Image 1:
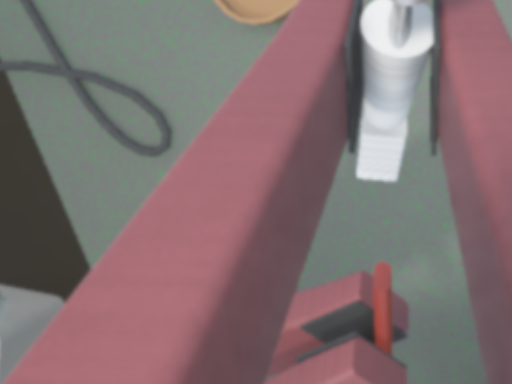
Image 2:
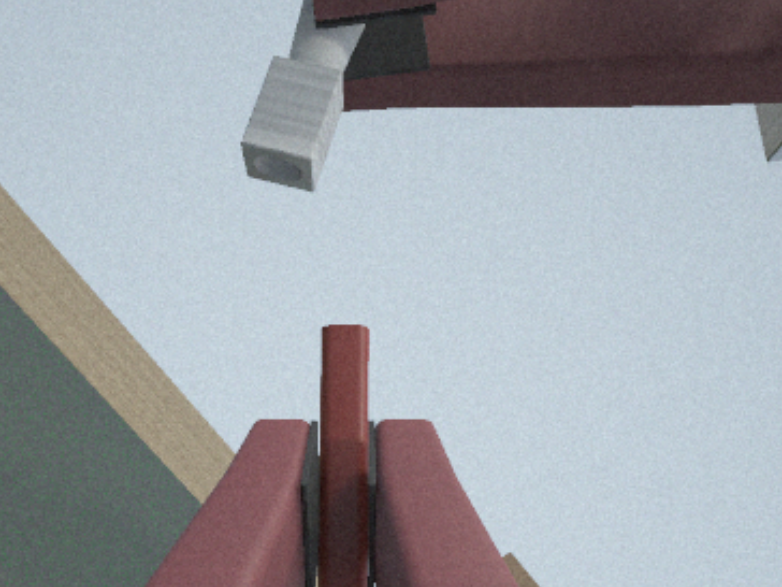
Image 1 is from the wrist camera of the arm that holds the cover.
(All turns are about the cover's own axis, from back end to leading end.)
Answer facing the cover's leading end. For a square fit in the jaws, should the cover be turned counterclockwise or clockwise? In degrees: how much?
Clockwise, 1°
